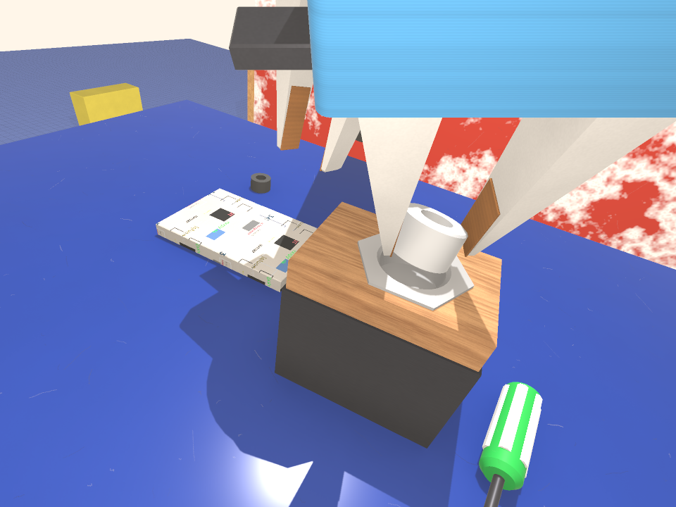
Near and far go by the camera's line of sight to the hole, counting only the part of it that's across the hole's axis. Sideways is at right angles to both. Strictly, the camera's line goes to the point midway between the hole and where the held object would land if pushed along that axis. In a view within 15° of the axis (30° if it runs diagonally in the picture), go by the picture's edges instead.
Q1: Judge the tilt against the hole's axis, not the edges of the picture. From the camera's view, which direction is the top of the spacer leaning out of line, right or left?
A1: Right
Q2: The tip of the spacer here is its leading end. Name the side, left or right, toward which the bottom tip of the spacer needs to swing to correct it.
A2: right
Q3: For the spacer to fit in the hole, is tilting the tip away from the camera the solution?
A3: Yes
